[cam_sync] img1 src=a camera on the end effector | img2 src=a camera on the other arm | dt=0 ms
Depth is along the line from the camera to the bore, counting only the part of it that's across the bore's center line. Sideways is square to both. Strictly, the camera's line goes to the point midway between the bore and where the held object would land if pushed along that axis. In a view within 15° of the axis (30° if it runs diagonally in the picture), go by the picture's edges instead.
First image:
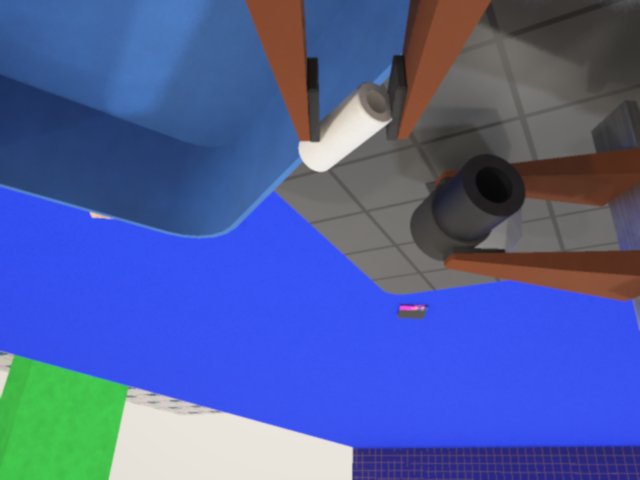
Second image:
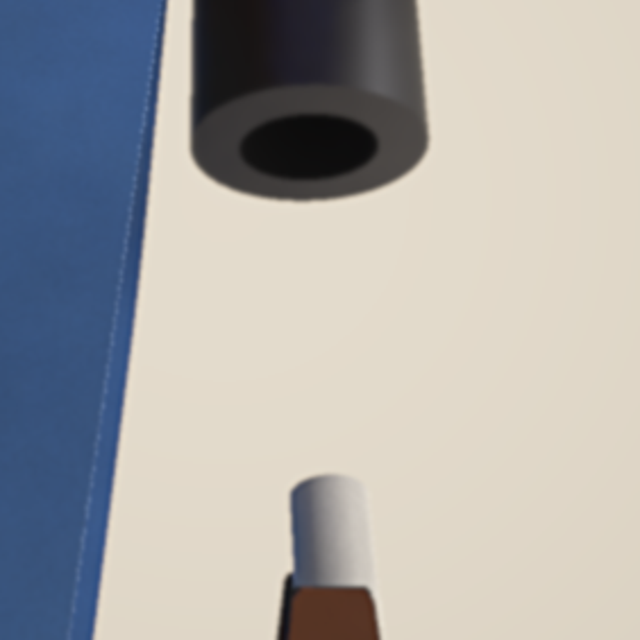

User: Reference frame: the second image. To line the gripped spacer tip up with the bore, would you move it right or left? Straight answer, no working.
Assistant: Left

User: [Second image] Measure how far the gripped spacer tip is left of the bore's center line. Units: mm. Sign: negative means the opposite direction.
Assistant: -1

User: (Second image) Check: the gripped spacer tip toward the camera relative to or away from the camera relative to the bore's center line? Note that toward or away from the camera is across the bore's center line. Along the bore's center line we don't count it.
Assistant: Away

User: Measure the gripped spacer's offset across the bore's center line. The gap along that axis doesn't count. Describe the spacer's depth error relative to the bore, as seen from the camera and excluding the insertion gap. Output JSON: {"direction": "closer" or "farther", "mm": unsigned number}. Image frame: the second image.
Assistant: {"direction": "farther", "mm": 62}

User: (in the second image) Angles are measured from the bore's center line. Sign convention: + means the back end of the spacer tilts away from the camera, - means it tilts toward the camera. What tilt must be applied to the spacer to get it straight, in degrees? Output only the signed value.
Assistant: +18.3
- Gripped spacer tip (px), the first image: (316, 153)
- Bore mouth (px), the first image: (494, 184)
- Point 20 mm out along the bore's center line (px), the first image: (531, 152)
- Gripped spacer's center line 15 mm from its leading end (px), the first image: (349, 125)
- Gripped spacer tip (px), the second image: (328, 495)
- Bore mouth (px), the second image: (308, 148)
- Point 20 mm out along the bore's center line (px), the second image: (316, 353)
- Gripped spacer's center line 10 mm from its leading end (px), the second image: (334, 565)
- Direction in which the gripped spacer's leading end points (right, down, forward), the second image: [-0.01, -0.70, 0.71]
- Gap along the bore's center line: 18 mm
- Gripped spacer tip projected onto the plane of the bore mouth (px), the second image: (323, 367)
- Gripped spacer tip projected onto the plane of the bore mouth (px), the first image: (302, 183)
